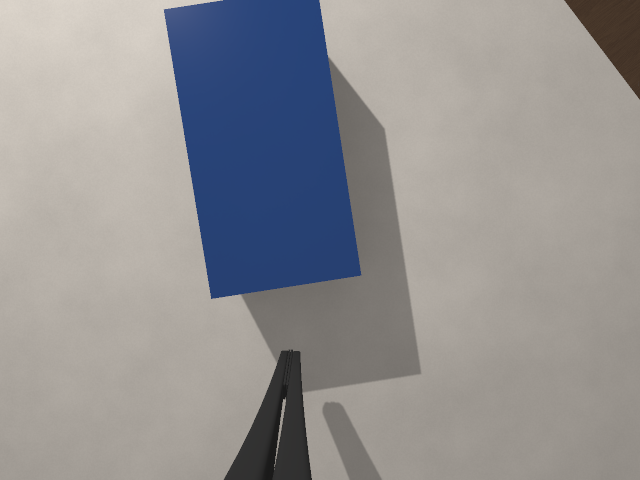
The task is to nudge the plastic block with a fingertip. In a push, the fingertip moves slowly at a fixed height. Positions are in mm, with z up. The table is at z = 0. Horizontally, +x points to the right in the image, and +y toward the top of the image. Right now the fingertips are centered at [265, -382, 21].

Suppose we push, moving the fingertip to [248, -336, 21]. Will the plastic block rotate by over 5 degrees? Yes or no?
Yes

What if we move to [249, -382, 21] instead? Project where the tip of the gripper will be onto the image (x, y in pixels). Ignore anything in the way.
[253, 356]

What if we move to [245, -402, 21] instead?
[244, 403]
